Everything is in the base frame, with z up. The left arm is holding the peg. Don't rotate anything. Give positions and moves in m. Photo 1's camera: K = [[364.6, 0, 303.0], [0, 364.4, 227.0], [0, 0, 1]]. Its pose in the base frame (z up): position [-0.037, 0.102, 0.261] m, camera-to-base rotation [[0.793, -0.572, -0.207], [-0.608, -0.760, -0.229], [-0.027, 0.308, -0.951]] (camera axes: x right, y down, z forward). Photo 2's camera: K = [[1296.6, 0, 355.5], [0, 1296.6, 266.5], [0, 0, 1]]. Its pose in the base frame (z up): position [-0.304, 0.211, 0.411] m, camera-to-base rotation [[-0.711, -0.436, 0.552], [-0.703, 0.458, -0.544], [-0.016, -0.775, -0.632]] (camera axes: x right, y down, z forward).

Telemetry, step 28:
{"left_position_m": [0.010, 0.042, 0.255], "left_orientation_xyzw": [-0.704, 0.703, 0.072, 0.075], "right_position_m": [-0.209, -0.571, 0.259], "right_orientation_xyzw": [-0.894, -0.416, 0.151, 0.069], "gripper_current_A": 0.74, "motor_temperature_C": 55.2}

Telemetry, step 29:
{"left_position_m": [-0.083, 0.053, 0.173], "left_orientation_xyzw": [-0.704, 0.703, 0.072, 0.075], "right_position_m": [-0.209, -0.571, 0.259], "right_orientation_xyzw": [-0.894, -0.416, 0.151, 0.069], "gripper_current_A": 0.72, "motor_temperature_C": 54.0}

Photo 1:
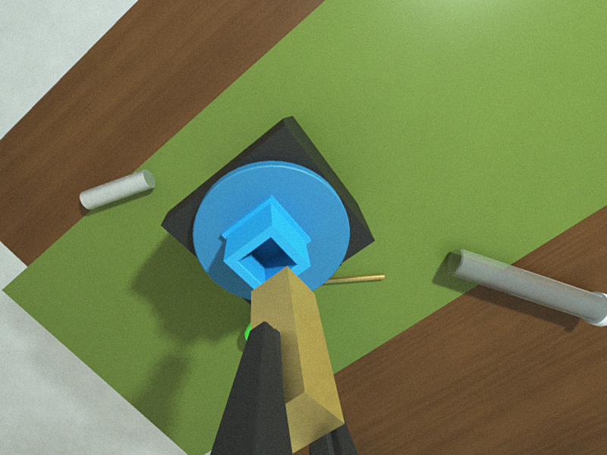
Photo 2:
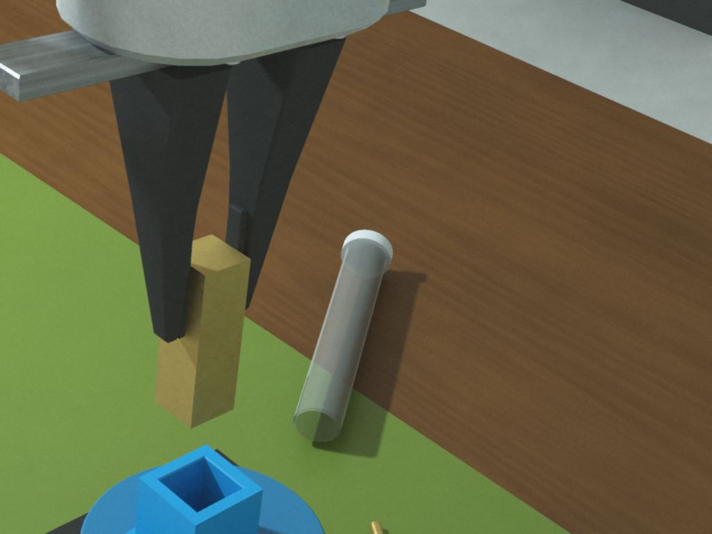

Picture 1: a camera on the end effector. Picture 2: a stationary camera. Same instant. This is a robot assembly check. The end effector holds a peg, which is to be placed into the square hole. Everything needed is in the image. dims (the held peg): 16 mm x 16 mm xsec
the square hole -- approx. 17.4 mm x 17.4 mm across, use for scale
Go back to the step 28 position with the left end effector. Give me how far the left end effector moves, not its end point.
[0.093, -0.011, 0.082]

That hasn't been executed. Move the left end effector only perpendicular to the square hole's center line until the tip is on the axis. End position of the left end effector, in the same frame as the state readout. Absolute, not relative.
[-0.089, 0.053, 0.173]

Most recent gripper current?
0.72 A
